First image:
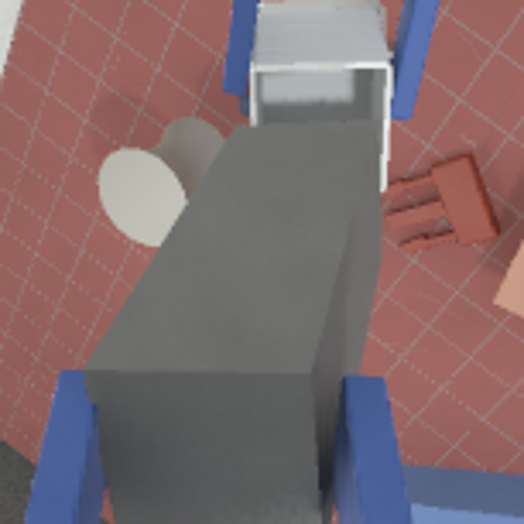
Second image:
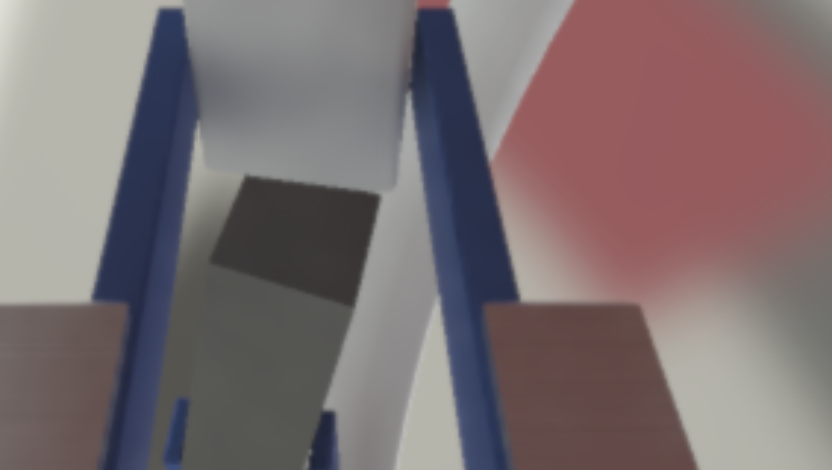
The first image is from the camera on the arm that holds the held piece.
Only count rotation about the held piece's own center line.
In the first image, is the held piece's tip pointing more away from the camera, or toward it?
away
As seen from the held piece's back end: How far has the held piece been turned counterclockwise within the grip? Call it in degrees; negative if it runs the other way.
+7
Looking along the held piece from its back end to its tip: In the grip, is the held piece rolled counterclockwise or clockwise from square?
counterclockwise
